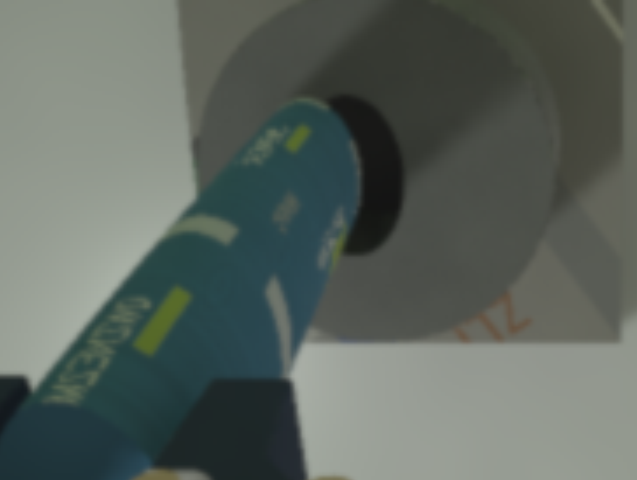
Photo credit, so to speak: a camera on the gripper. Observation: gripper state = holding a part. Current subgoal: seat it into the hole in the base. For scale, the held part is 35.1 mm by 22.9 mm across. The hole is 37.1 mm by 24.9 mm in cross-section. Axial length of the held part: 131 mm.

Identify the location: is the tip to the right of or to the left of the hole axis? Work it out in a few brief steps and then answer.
Tip at (309, 176), hole at (349, 177)
Gap along the axis ≈ 3.4 mm
Pushed straight in, it lands at (313, 172)
Its miss has a component of 36.0 px to the left
Scale that way ≈ 4.33 px/mm
Offset = 36.0 / 4.33 = 8.3 mm
Answer: left
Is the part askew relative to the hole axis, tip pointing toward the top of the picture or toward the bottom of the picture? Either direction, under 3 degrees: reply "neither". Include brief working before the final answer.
Tip at (309, 176)
50 mm back along its center line: (256, 260)
If it were straight, that would be at (234, 253)
The difference has a component of 7.8 px toward the bottom of the picture
At about 5.5 px/mm, that's 7.8 / 5.5 = 1.4 mm
Its rear end leans asin(1.4 / 50) = 2° that way, so its tip points toward the top of the picture
Answer: neither
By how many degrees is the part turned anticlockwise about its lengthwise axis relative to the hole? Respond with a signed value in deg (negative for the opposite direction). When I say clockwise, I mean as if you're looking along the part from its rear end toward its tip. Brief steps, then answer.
Across its tip, its midline runs from (259, 179) to (359, 174)
Matched to the hole, that would run from (259, 179) to (359, 174)
So it's rolled about 0°
Answer: 0
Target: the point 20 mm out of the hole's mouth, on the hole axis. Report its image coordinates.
(327, 203)
